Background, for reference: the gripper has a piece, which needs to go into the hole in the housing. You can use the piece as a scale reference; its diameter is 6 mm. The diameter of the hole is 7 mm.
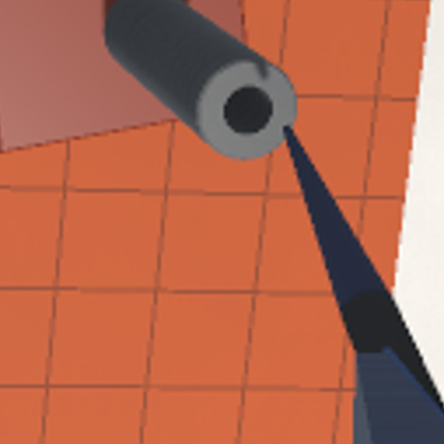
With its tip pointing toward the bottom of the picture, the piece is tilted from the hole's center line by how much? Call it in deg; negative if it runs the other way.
-8.5
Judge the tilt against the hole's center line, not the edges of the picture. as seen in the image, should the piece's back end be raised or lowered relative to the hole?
it should be raised.
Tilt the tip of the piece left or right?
Left
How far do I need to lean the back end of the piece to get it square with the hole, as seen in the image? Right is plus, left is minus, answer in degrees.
8.1°
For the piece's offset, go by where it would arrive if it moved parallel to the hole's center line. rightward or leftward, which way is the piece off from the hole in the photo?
rightward
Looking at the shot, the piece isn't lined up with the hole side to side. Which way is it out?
Right
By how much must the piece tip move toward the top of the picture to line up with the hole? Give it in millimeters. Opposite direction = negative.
0
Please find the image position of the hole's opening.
[248, 110]
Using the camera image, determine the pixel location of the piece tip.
[287, 128]
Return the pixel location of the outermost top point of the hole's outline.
[249, 85]
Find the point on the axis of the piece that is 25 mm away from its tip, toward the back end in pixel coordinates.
[323, 210]
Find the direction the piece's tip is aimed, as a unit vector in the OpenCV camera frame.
[0.00, -0.37, 0.93]
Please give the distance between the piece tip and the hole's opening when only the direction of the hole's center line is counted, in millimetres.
10
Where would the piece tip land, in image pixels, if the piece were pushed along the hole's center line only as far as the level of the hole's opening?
[263, 110]
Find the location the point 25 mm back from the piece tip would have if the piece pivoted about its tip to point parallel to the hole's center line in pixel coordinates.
[354, 181]
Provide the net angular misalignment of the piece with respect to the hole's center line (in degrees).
11.8
